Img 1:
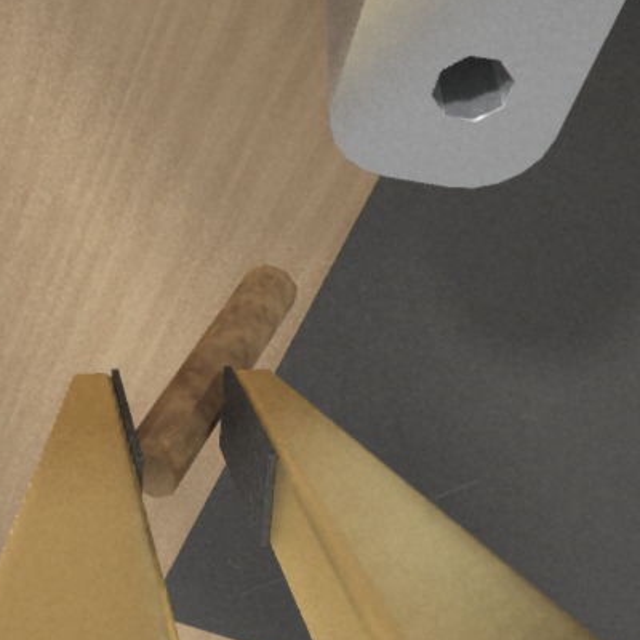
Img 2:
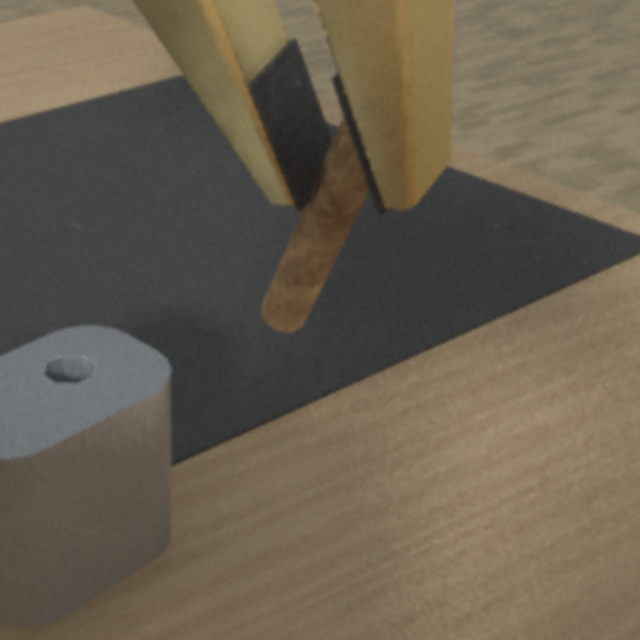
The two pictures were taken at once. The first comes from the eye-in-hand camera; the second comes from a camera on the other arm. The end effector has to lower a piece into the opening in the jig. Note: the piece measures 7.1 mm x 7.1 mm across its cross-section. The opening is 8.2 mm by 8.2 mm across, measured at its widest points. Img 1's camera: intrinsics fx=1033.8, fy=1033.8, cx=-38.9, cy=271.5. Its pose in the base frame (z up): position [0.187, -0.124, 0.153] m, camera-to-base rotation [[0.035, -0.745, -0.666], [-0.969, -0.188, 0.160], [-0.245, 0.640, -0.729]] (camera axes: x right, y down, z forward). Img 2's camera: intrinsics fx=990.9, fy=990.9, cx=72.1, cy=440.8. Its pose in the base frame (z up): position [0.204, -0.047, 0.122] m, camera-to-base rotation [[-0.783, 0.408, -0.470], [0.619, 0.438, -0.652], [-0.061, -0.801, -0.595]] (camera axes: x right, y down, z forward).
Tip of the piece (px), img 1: [271, 286]
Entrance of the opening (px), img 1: [472, 88]
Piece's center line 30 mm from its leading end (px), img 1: [180, 422]
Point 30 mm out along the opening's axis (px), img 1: [507, 246]
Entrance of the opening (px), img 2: [69, 368]
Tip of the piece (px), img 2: [281, 316]
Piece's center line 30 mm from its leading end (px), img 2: [349, 169]
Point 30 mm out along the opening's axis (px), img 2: [56, 194]
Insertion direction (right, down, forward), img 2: [0.06, 0.80, 0.60]
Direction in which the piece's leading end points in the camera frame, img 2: [-0.16, 0.61, 0.78]
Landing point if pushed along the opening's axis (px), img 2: [280, 330]
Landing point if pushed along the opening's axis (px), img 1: [272, 274]
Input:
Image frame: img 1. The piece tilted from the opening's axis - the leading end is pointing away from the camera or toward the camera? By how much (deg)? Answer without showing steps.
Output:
Away, 6°
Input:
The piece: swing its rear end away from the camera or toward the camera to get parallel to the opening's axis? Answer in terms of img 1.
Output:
Away
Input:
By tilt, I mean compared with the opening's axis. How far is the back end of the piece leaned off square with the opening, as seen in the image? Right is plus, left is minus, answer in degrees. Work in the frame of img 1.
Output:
-19°
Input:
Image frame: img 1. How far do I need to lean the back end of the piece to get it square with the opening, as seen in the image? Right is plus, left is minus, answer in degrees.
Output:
19°
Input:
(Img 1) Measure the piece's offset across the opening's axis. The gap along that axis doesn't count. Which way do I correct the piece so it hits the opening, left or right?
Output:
right
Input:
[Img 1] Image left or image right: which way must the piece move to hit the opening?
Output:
Image right
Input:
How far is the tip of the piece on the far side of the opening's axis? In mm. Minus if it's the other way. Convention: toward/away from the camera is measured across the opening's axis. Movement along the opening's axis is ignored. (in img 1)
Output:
26.6
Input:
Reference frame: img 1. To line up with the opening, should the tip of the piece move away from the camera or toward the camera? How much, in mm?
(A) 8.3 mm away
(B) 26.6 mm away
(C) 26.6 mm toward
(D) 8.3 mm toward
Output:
C
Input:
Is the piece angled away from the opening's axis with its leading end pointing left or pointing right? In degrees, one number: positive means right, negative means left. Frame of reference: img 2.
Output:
-14
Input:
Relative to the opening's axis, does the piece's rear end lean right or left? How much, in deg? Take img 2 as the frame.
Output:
Right, 14°
